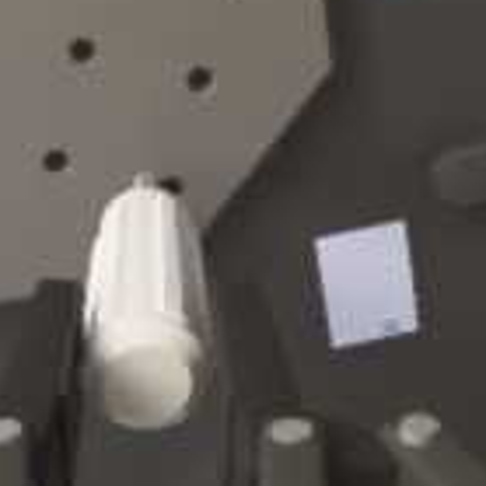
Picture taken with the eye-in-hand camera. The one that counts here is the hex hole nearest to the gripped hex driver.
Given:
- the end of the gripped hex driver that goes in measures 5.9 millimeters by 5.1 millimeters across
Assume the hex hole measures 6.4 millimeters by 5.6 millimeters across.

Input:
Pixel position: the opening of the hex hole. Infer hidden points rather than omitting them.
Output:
(171, 190)
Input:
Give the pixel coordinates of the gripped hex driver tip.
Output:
(146, 181)
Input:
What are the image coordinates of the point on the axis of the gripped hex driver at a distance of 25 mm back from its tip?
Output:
(146, 215)
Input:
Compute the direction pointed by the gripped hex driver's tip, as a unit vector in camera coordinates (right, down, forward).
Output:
[0.00, -0.29, 0.96]
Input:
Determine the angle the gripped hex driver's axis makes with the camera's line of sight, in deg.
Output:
17
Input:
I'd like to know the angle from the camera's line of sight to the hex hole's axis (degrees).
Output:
18
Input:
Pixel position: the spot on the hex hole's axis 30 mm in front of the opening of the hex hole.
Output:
(174, 232)
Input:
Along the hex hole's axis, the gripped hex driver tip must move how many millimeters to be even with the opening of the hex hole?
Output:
Can't tell exactly from this far: roughly 0 to 8 mm. A closer look would settle it.
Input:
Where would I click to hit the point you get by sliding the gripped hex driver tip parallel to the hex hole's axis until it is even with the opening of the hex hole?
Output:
(146, 179)
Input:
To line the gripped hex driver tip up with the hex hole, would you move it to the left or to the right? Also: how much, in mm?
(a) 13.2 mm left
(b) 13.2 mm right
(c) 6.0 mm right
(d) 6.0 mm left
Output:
c
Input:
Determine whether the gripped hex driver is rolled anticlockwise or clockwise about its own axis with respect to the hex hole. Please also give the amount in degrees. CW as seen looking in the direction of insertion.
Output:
Hard to tell from this view: somewhere between 3° clockwise and 33° anticlockwise. A closer look or another angle would help.
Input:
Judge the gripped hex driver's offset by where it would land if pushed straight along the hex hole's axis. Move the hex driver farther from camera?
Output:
Yes
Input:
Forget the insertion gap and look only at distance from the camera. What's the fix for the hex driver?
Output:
Move it away from the camera.
